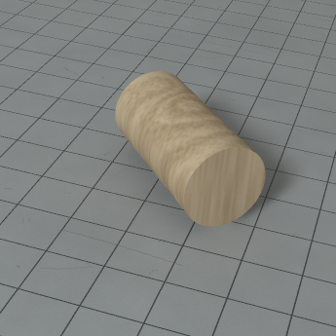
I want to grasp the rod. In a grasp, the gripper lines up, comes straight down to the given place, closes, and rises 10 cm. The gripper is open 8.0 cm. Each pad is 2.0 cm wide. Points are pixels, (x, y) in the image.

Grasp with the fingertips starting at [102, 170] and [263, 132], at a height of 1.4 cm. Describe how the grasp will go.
It's held firmly, and lifts cleanly.
